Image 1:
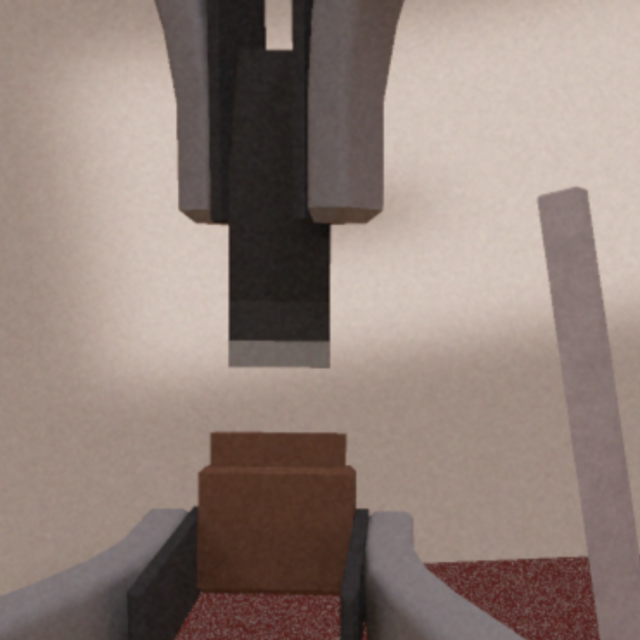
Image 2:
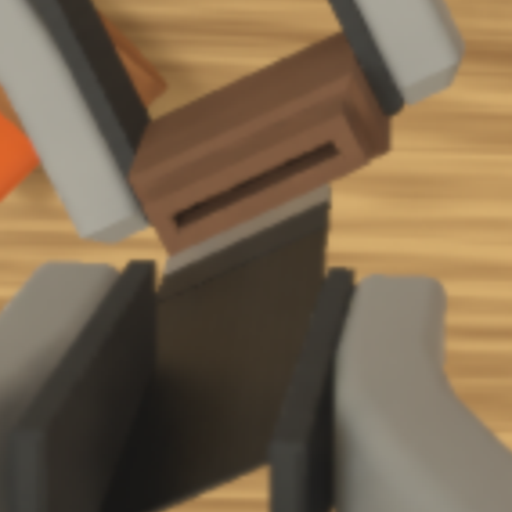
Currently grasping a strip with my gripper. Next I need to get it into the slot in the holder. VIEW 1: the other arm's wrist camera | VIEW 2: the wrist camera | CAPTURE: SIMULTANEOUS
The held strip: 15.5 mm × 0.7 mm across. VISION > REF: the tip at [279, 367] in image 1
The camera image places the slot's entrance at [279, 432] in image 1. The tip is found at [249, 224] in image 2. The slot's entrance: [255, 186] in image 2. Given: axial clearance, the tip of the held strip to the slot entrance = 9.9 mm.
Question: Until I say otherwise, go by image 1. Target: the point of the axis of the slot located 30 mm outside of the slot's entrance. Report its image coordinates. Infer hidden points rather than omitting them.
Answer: [281, 234]
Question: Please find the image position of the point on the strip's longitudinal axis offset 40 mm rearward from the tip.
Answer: [280, 102]
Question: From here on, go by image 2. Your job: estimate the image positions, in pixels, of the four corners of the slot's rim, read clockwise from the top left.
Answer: [171, 216], [332, 141], [340, 155], [178, 230]
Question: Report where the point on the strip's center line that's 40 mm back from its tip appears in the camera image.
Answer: [211, 435]
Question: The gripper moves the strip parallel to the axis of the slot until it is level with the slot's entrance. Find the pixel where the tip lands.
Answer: [256, 185]
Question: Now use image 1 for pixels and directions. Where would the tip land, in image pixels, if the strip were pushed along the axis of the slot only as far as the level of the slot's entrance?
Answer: [278, 432]
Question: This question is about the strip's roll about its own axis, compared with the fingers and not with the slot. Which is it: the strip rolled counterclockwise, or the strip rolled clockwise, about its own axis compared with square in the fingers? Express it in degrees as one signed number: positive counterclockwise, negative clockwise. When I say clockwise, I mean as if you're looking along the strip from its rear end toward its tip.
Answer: 27
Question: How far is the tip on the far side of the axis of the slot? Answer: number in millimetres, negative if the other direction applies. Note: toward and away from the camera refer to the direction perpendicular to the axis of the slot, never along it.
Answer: 0
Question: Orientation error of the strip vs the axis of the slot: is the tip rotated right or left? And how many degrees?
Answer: 0°
